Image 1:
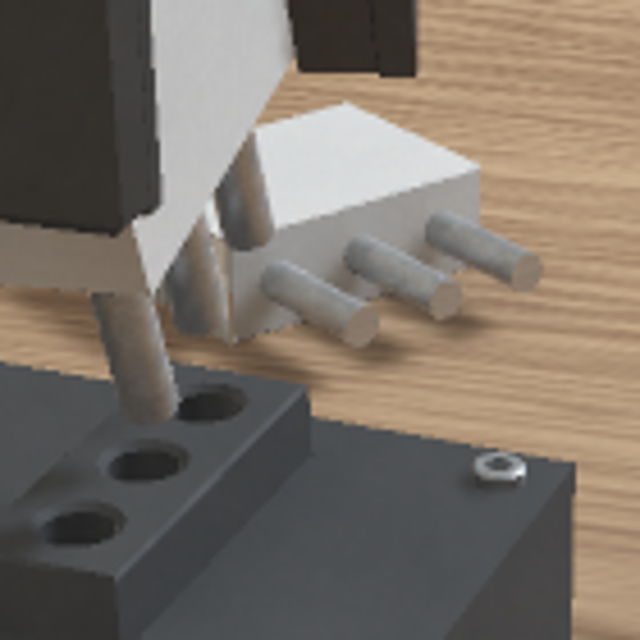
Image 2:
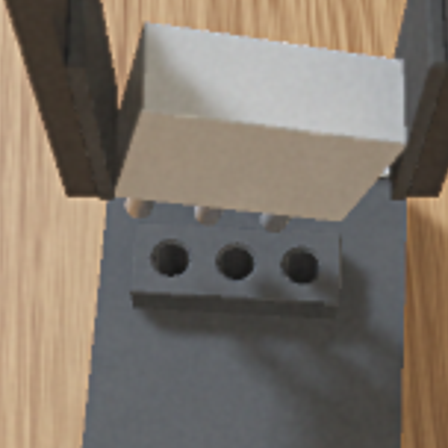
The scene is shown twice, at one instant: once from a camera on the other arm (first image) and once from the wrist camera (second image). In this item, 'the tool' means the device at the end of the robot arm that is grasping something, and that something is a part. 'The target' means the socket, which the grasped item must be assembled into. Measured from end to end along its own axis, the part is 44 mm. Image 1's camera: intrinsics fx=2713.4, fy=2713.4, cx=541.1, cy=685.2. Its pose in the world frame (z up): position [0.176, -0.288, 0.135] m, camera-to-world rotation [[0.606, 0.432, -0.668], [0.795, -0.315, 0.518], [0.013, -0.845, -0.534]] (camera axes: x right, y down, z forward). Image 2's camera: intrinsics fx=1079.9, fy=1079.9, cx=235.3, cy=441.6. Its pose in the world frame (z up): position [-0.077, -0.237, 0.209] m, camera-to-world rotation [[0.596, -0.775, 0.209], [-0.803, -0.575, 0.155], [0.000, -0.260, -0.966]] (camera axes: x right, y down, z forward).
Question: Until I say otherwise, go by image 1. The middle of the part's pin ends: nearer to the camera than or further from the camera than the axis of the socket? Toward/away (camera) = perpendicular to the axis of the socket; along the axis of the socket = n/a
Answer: further
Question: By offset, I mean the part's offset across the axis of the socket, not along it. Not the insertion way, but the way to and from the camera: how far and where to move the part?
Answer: 3.1 mm closer to the camera
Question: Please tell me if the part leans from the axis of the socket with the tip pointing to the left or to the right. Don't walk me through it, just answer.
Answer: right
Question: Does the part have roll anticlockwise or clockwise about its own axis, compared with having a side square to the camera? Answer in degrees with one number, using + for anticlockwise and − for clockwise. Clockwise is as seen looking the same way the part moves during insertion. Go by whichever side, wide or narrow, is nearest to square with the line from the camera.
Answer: -29
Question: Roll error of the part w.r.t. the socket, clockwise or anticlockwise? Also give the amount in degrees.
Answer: 4 degrees anticlockwise
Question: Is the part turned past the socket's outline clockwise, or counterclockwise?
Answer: counterclockwise
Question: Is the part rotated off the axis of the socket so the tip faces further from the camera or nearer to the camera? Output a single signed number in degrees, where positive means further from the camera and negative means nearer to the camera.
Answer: 12
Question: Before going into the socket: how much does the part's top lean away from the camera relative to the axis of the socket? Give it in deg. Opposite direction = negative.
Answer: -12
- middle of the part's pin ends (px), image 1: (201, 318)
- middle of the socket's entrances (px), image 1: (143, 460)
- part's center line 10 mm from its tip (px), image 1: (177, 221)
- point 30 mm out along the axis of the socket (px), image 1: (119, 127)
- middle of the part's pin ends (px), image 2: (207, 213)
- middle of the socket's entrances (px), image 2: (236, 262)
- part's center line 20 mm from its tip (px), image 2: (235, 162)
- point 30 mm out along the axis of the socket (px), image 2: (236, 181)
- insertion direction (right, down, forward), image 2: [0.00, 0.26, 0.97]
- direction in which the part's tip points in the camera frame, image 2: [-0.24, 0.20, 0.95]
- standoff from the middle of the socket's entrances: 11.6 mm
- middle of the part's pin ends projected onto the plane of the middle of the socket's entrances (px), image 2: (208, 242)
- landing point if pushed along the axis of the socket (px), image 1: (209, 440)
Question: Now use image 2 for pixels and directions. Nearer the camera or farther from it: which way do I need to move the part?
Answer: Nearer the camera.
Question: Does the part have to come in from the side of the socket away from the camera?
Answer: Yes
